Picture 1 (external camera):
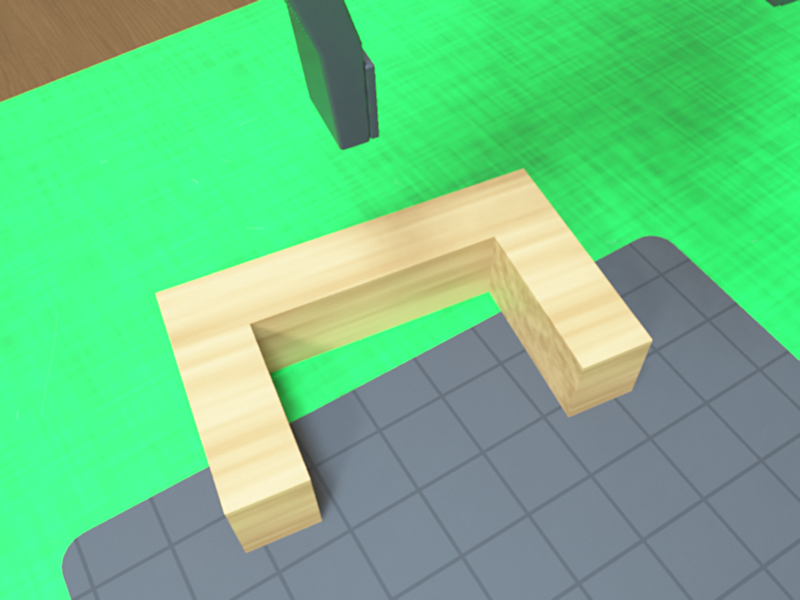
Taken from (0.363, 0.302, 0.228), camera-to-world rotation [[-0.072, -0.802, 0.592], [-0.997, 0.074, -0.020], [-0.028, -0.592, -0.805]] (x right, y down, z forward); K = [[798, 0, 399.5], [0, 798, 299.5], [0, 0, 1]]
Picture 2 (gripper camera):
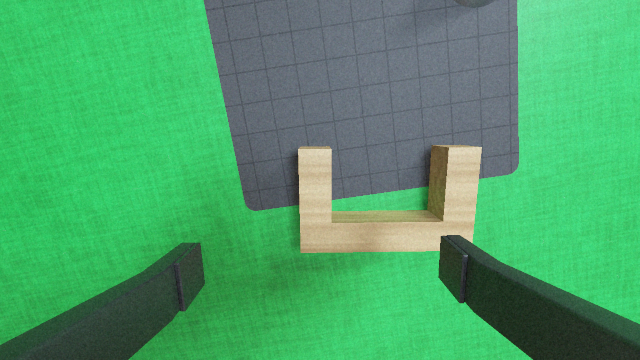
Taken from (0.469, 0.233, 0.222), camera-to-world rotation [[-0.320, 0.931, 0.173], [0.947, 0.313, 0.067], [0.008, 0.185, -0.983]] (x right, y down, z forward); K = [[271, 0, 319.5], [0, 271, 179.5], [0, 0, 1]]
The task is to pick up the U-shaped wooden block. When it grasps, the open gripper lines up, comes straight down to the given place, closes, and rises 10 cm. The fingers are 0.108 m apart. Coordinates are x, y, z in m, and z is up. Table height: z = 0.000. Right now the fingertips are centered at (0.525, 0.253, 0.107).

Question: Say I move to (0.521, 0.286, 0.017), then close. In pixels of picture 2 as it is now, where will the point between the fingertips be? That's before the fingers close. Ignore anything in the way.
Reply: (360, 214)

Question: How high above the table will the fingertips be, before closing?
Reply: 0.017 m

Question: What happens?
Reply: A finger hits the U-shaped wooden block on the way in.
